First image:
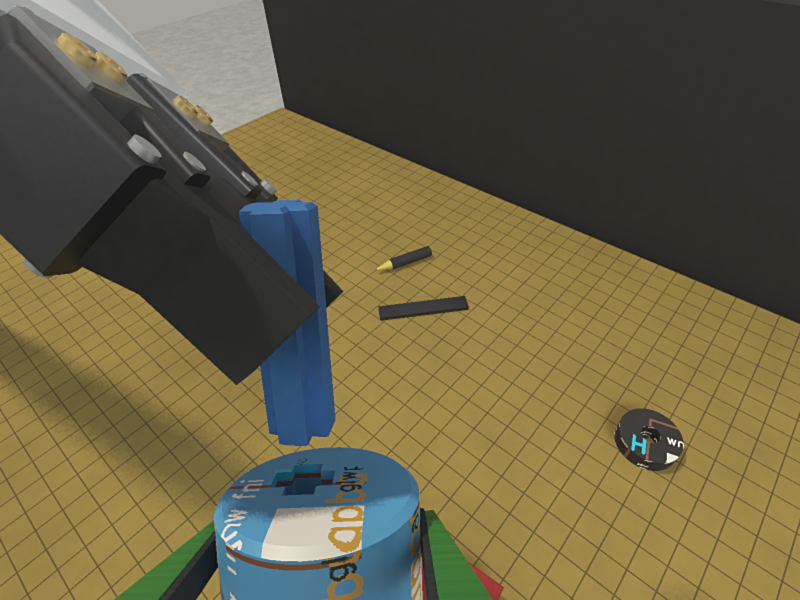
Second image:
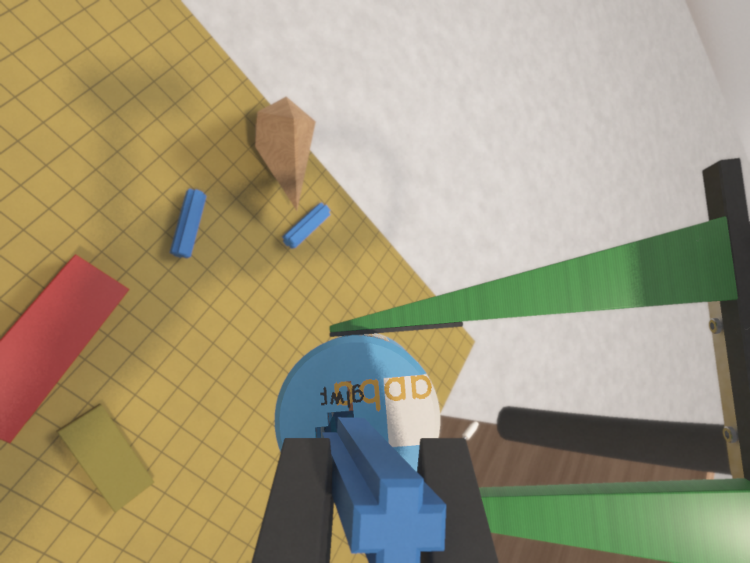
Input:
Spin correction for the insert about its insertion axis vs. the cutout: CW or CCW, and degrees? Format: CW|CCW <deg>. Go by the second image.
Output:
CCW 8
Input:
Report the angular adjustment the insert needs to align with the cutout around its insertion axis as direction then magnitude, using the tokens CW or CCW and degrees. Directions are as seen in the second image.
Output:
CCW 8
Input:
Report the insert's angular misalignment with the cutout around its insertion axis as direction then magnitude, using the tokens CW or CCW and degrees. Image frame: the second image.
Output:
CW 8
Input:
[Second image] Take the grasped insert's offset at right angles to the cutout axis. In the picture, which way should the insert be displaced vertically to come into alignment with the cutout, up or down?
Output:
Down
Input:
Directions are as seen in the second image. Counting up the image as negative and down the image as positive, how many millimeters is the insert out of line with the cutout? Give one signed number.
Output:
-1.5 mm
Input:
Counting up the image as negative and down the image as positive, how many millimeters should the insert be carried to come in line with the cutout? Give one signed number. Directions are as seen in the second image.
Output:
+1.5 mm
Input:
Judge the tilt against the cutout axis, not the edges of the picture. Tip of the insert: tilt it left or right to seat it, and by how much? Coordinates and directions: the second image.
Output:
Right by 11°
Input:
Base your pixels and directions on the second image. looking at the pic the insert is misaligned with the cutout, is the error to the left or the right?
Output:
to the right
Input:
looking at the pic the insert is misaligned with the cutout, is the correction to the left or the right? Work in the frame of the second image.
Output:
to the left
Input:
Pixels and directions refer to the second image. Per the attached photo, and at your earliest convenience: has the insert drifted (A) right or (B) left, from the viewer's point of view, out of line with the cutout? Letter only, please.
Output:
A
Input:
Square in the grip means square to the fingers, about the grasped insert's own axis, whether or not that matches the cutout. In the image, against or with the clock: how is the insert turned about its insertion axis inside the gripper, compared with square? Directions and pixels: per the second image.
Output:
with the clock
